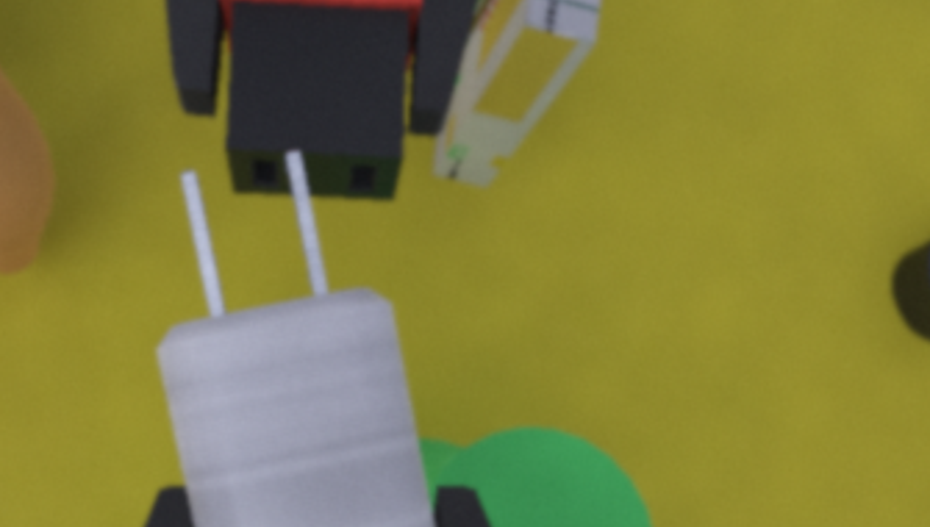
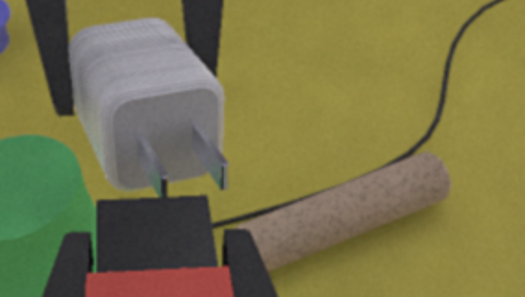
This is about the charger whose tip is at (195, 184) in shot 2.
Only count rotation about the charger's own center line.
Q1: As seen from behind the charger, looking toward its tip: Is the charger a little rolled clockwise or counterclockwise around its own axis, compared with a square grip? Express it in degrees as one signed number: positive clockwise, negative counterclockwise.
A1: 1
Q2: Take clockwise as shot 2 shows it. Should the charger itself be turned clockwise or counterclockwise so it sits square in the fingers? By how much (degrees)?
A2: Clockwise, 1°
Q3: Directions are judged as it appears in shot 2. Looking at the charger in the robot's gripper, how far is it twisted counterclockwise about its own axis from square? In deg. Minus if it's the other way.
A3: 1
